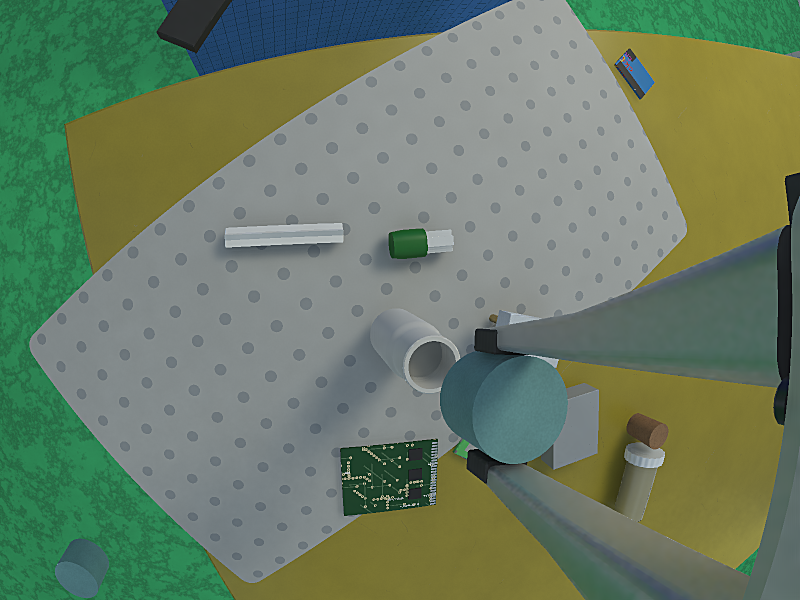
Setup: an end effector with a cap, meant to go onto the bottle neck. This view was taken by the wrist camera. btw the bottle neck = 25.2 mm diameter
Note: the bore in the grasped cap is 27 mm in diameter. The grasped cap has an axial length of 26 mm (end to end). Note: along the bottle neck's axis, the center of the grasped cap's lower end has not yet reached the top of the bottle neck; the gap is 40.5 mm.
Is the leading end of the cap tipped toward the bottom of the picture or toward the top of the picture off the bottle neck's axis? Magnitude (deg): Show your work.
Leading end at (483, 396)
20 mm back along its center line: (512, 407)
If it were straight, that would be at (510, 417)
The difference has a component of 9.9 px toward the top of the picture
At about 3.15 px/mm, that's 9.9 / 3.15 = 3.1 mm
Its tail end leans asin(3.1 / 20) = 9° that way, so its leading end points toward the bottom of the picture
=> 9° down
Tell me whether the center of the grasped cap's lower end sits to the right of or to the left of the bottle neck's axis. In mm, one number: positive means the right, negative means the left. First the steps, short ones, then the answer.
Leading end at (483, 396), bottle neck at (432, 365)
Gap along the axis ≈ 40.5 mm
Pushed straight on, it lands at (443, 365)
Its miss has a component of 11.2 px to the right
Scale that way ≈ 2.3 px/mm
Offset = 11.2 / 2.3 = 4.9 mm
=> 4.9
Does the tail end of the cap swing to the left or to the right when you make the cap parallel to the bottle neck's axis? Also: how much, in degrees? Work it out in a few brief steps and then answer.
Leading end at (483, 396)
20 mm back along its center line: (512, 407)
If it were straight, that would be at (510, 417)
The difference has a component of 0.9 px to the right
At about 3.02 px/mm, that's 0.9 / 3.02 = 0.3 mm
Its tail end leans asin(0.3 / 20) = 1° that way, so its leading end points to the left
=> 1° left
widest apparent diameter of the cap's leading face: 93 px
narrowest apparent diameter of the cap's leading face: 82 px
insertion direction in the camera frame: [-0.24, -0.12, 0.96]
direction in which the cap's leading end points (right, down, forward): [-0.25, 0.03, 0.97]
